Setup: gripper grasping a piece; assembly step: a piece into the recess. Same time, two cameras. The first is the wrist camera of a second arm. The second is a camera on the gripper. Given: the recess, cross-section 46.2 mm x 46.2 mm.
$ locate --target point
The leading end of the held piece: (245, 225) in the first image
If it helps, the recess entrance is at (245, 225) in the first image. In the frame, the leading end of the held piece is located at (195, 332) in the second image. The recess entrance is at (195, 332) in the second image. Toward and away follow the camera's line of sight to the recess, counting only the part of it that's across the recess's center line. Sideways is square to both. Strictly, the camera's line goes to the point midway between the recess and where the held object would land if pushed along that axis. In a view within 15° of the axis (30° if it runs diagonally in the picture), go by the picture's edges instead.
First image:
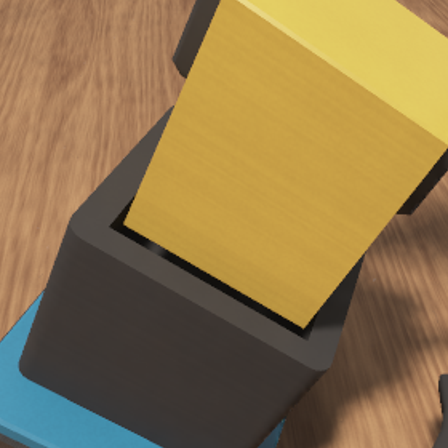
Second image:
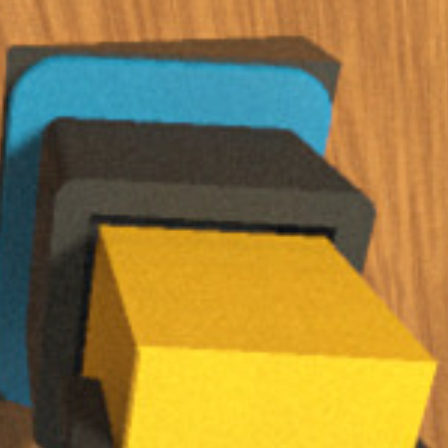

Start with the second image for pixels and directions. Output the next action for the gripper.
It's lined up and straight, so slide it straight in.
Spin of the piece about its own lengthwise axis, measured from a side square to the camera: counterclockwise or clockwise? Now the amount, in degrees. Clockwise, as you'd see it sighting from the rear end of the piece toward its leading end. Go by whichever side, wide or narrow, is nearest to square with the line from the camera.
Clockwise, 29 deg
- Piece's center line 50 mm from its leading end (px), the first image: (357, 40)
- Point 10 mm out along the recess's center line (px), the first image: (264, 195)
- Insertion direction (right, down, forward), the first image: [-0.51, 0.57, 0.65]
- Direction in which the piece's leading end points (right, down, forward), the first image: [-0.51, 0.57, 0.65]
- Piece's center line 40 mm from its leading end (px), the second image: (241, 437)
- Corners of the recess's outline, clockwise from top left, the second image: (89, 213), (337, 226), (291, 440), (66, 427)
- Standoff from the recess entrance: 0.1 mm
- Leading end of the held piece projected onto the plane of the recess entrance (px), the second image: (195, 332)
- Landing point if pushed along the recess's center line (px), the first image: (245, 225)
